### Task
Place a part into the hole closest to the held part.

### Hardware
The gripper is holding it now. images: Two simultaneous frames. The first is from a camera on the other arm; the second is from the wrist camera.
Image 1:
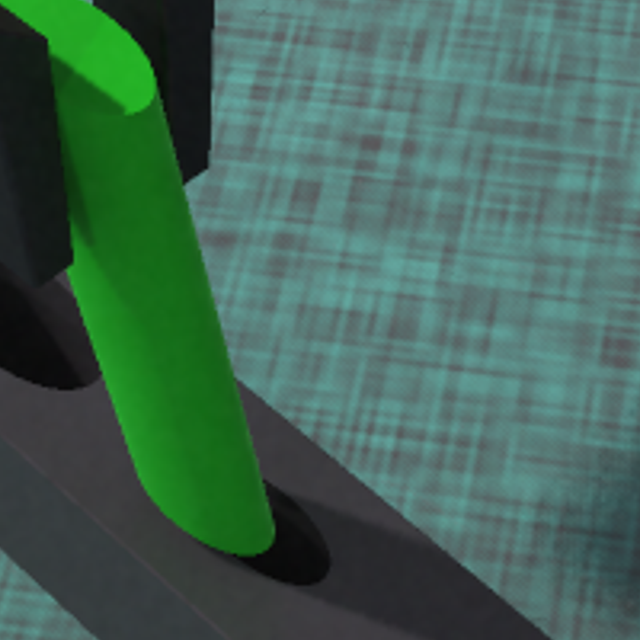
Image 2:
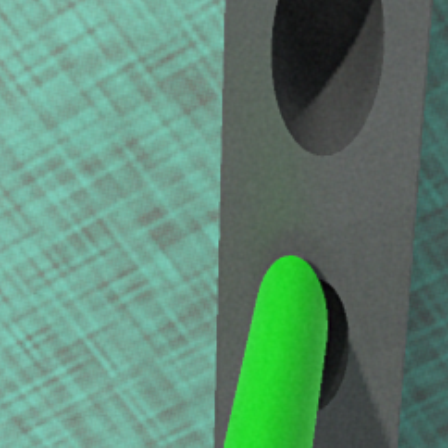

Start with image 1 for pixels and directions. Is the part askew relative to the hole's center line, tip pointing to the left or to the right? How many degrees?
4° right

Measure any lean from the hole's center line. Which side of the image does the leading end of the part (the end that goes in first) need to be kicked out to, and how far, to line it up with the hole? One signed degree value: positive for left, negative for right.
4°

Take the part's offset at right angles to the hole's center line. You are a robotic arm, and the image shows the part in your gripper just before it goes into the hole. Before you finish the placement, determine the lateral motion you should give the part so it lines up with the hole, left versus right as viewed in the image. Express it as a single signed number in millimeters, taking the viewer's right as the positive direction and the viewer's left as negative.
+5 mm

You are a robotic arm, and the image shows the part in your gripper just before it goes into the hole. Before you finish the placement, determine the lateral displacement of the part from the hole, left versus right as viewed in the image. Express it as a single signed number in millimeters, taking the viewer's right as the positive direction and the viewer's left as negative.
-5 mm

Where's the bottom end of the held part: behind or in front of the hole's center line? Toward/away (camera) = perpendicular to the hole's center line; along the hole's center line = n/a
Behind

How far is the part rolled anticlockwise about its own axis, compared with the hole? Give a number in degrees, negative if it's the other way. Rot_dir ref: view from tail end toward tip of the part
1

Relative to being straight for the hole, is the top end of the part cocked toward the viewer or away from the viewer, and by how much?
Toward the viewer, 3°

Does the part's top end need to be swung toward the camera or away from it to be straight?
The top end needs to be swung away from the camera.
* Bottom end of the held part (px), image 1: [203, 494]
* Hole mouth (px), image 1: [258, 523]
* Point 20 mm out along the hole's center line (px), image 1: [245, 417]
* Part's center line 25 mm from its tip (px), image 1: [165, 371]
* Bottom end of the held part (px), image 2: [290, 325]
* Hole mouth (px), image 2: [311, 346]
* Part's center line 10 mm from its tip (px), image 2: [281, 379]
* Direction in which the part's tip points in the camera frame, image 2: [0.17, -0.31, 0.94]
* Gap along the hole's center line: 3 mm
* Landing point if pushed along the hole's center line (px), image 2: [291, 309]
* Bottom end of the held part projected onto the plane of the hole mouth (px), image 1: [206, 510]

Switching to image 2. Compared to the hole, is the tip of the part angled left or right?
Right.

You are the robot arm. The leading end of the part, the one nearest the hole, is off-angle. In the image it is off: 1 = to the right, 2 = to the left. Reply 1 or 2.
1
